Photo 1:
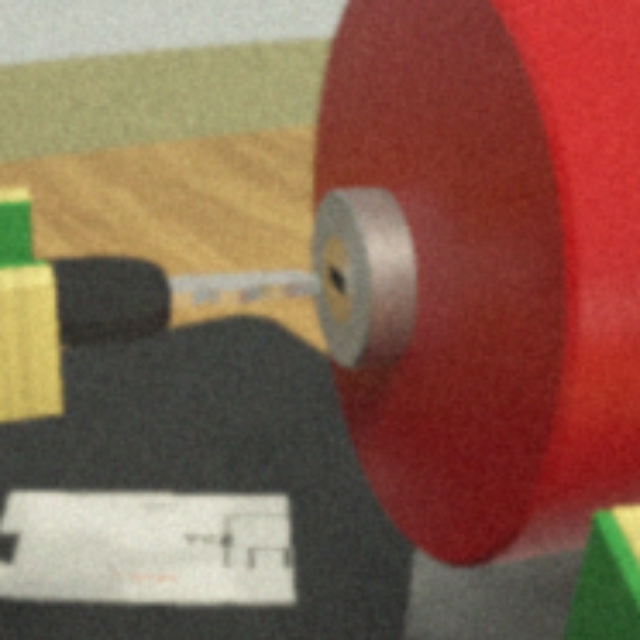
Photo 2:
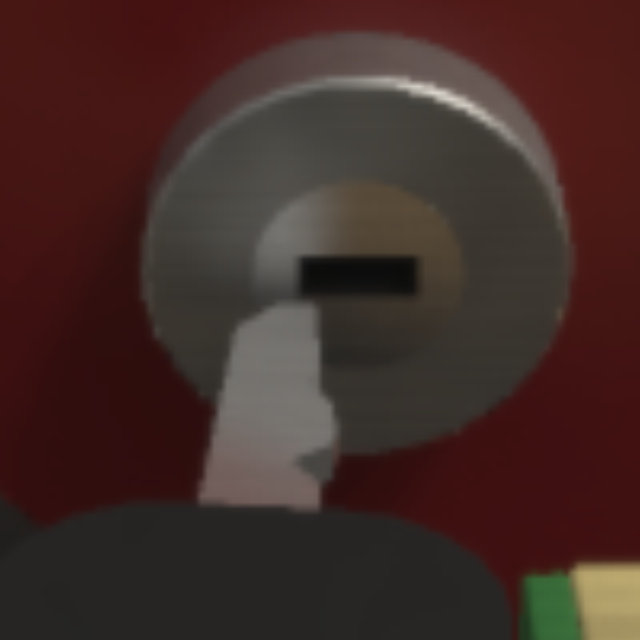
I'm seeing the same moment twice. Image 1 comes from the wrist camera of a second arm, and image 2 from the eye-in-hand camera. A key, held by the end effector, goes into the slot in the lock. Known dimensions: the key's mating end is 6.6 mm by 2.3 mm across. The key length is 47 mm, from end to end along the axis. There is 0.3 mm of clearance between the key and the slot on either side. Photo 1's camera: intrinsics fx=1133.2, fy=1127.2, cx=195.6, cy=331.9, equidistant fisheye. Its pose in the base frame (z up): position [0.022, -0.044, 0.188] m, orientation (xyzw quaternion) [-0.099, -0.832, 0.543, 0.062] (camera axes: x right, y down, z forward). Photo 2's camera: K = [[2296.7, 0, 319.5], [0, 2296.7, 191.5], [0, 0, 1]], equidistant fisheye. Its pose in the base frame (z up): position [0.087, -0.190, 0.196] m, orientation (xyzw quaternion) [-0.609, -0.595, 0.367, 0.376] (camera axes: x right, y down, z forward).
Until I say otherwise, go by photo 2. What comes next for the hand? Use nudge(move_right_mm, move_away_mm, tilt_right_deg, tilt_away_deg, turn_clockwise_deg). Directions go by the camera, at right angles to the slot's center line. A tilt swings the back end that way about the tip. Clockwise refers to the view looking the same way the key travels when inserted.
nudge(3.6, -1.9, 5, 0, 0)
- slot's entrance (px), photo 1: (337, 279)
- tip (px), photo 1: (318, 284)
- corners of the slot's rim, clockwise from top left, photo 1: (329, 261), (346, 279), (345, 298), (329, 280)
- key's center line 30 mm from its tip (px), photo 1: (111, 296)
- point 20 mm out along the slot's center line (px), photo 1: (200, 291)
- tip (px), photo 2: (298, 320)
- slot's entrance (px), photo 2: (357, 276)
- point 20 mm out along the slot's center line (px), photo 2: (367, 462)
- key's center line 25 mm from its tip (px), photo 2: (254, 570)
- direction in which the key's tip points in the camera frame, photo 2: [0.08, -0.45, 0.89]
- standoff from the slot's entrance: 1.7 mm
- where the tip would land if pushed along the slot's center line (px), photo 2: (298, 306)
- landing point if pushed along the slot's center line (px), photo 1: (329, 283)
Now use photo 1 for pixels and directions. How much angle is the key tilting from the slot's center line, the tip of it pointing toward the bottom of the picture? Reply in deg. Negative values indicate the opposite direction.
1.8
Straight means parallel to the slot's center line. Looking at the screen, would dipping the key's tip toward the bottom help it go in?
No
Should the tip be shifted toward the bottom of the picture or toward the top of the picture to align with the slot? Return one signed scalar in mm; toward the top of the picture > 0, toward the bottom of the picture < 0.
0.5
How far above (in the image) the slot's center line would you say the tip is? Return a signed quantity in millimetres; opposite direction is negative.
-0.5
